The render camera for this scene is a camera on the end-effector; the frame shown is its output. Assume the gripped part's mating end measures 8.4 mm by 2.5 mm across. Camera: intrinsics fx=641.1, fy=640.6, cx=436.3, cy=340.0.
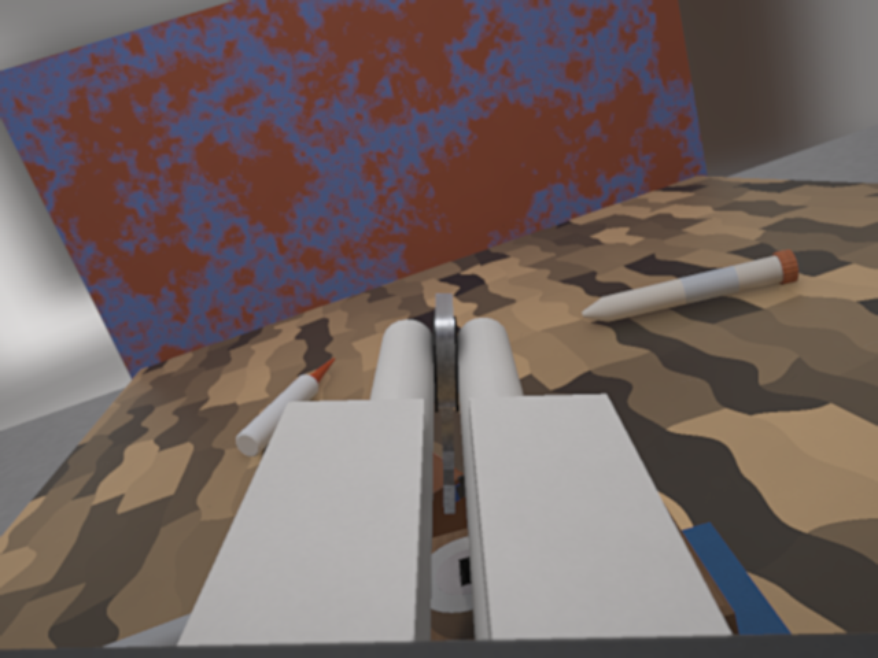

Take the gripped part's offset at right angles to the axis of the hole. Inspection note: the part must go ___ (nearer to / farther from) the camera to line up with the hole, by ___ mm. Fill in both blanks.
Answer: Nearer to, 14.0 mm
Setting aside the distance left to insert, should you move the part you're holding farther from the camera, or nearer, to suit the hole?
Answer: Nearer
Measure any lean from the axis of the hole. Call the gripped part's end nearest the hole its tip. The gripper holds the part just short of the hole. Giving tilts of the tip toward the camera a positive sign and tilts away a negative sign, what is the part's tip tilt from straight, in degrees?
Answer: -7°
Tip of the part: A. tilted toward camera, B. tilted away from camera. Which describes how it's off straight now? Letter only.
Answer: B
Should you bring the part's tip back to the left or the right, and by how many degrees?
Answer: The right, 15°
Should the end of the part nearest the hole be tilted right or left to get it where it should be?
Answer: right
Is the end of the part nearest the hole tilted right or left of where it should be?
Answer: left
